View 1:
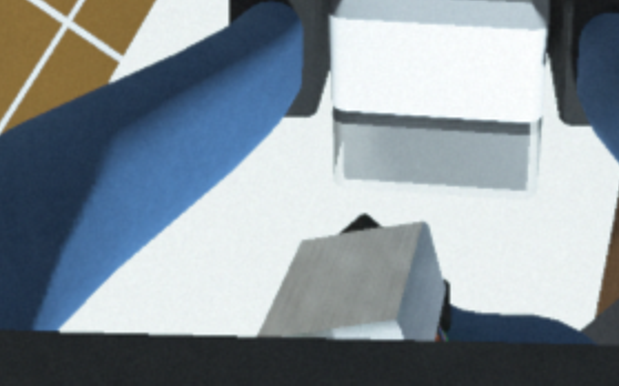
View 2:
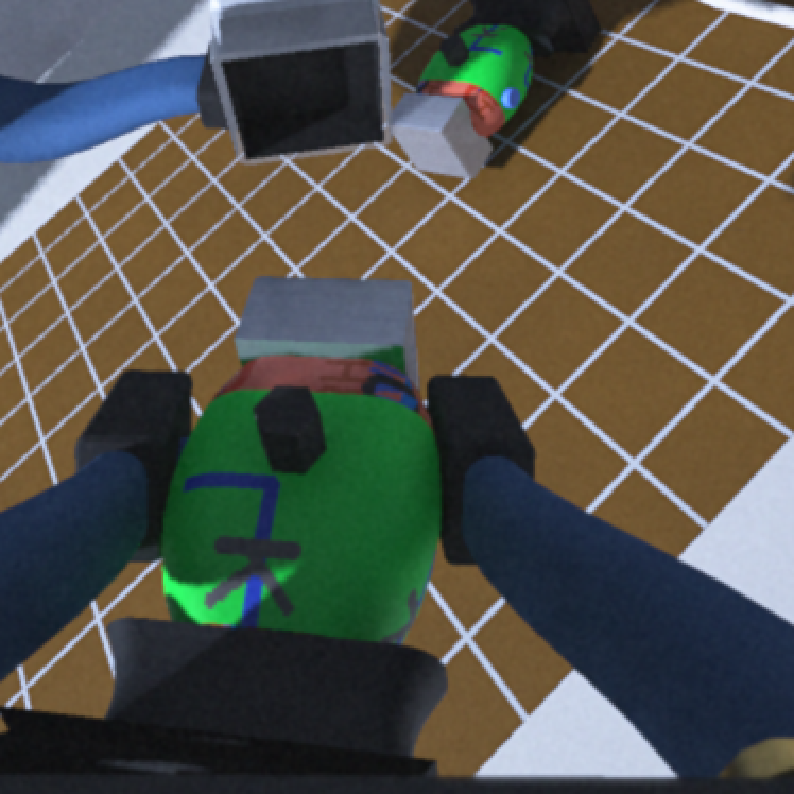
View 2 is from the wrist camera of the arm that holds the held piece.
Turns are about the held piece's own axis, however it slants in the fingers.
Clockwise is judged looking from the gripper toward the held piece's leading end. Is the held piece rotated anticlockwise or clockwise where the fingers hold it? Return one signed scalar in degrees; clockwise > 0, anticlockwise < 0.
-8
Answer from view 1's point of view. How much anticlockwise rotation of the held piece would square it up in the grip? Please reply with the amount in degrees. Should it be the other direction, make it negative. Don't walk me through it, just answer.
8
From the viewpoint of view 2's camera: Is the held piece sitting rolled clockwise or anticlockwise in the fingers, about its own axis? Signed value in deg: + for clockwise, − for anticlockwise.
-8
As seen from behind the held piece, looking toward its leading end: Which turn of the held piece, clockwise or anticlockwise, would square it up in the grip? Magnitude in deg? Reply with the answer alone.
8° clockwise
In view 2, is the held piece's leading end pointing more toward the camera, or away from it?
Away
